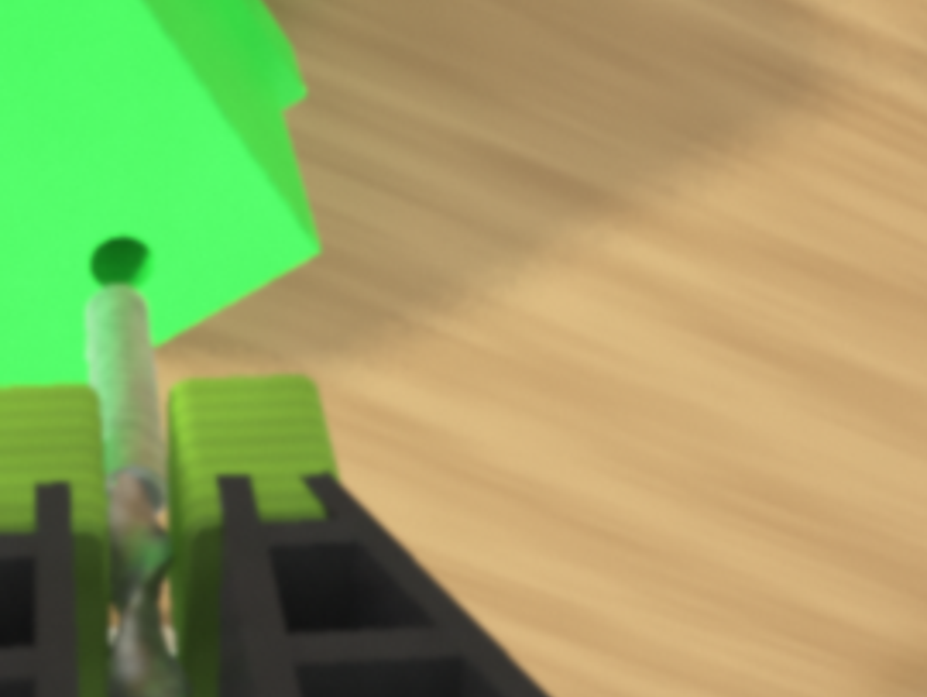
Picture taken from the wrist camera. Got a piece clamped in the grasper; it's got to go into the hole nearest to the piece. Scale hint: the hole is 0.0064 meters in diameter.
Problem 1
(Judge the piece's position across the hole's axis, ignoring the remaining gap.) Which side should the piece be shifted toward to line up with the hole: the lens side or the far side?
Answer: the far side
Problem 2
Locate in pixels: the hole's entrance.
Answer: (122, 264)
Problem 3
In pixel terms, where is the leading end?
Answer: (117, 308)
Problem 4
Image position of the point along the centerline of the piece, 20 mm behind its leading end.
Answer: (129, 451)
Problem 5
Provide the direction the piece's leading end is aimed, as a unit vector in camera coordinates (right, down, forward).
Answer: [-0.07, -0.46, 0.89]
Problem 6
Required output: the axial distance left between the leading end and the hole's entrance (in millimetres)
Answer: 19
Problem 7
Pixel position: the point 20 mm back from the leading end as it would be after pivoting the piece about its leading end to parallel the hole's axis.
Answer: (129, 451)
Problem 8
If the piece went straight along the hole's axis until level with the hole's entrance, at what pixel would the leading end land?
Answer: (107, 199)
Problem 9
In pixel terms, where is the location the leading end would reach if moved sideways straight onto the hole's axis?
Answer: (132, 378)
